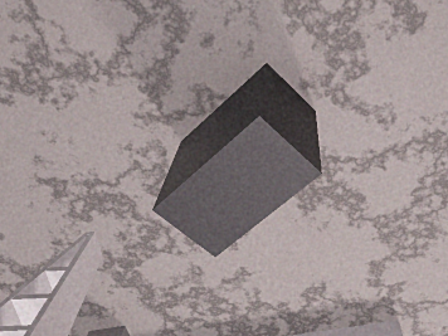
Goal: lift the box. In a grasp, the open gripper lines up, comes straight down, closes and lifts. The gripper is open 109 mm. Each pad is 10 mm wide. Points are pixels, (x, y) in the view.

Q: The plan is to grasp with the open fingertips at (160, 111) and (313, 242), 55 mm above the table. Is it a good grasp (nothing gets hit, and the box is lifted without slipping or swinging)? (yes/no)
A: yes
